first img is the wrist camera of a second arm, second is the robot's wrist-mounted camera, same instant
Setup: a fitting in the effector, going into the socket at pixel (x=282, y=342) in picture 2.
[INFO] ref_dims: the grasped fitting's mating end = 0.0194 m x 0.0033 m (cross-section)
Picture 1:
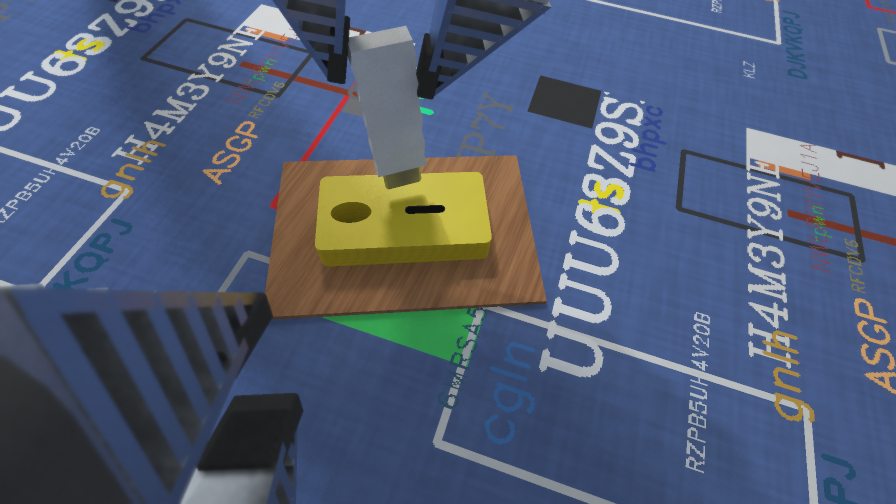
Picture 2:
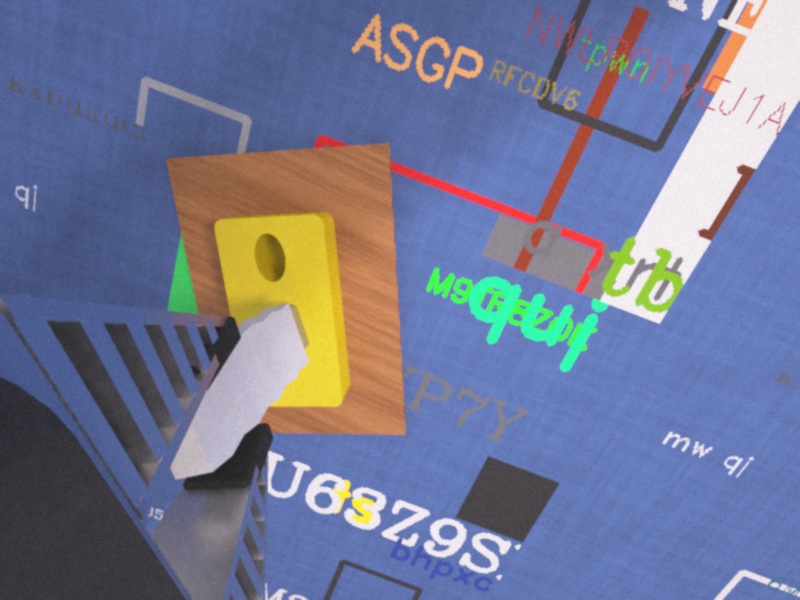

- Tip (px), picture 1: [403, 183]
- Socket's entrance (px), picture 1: [425, 209]
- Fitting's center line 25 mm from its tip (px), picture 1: [397, 148]
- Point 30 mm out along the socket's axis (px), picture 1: [424, 170]
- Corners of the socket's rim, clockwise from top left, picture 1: [405, 206], [444, 205], [444, 212], [405, 213]
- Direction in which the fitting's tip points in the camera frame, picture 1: [0.01, 0.51, 0.86]
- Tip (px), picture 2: [299, 325]
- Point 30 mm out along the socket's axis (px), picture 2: [251, 372]
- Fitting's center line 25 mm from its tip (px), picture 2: [276, 345]
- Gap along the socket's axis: 7.3 mm
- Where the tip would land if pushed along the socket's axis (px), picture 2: [305, 319]
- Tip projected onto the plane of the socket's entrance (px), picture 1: [404, 192]
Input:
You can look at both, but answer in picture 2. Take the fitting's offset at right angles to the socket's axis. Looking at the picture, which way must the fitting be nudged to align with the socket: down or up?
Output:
Down
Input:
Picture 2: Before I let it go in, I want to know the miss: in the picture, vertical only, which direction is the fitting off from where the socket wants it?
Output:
Up
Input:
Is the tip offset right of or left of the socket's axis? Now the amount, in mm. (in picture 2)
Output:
11.4 mm right
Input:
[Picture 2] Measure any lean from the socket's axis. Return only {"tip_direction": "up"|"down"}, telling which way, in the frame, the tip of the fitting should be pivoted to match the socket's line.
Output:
{"tip_direction": "up"}
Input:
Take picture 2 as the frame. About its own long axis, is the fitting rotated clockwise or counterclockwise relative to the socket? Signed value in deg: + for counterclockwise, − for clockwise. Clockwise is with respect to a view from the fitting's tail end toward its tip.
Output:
13
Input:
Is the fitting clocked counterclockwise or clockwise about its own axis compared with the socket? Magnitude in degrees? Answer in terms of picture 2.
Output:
13° counterclockwise
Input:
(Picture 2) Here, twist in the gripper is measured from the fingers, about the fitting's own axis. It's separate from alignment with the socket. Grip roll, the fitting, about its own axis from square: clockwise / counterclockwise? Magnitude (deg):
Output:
13° counterclockwise
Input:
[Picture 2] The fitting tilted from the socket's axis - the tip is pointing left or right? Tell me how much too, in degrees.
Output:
1° left
